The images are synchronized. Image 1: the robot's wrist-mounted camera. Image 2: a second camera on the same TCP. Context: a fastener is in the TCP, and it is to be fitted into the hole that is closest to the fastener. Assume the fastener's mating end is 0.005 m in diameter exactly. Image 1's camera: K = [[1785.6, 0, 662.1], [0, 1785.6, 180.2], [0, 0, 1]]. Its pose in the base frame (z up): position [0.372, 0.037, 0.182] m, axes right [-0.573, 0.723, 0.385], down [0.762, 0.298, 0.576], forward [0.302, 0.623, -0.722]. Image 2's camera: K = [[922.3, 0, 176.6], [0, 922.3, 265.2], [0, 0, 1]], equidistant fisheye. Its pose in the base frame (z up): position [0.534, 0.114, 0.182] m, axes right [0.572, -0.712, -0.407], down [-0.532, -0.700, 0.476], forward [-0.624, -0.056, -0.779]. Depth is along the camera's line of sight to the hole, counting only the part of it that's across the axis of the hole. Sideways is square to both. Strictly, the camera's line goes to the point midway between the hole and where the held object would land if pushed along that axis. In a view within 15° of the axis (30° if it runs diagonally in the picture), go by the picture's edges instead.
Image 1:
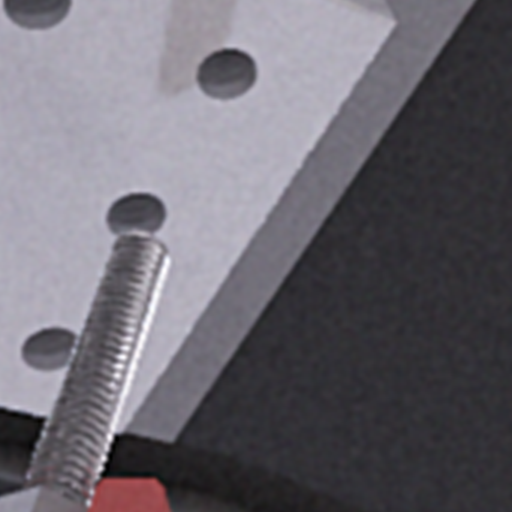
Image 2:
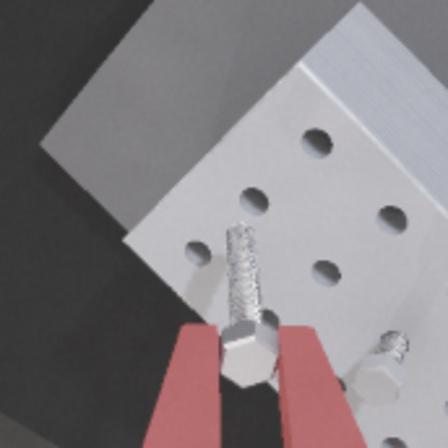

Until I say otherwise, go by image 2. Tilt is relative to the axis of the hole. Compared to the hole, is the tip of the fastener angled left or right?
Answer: Left.
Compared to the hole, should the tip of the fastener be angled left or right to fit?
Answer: Right.
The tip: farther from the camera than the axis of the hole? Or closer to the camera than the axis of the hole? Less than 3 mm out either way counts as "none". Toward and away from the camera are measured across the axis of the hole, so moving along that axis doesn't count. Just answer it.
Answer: none
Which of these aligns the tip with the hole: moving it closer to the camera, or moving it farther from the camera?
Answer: closer
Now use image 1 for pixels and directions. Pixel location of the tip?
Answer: [141, 251]
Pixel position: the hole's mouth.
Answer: [136, 216]
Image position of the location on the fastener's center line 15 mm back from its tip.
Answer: [97, 375]
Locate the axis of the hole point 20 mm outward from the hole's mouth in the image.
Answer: [178, 361]
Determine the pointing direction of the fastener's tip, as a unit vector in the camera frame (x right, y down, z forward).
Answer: [0.00, -0.63, 0.78]
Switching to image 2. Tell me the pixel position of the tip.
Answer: [240, 234]
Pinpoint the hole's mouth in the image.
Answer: [254, 201]
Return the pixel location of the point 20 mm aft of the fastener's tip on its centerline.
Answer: [244, 302]
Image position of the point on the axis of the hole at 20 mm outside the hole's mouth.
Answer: [209, 256]
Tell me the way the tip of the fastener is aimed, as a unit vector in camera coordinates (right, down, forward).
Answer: [0.02, -0.52, 0.85]
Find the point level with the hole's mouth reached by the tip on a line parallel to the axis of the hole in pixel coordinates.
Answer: [256, 214]
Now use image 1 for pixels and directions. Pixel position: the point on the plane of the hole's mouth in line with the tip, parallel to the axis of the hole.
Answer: [125, 197]
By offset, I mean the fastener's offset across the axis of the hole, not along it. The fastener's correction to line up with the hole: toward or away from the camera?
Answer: Away
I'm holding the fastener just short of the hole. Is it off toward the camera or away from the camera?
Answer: It's off toward the camera.
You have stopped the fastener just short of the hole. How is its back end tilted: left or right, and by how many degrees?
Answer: Left, 23°
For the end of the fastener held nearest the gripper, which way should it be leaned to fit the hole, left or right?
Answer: right
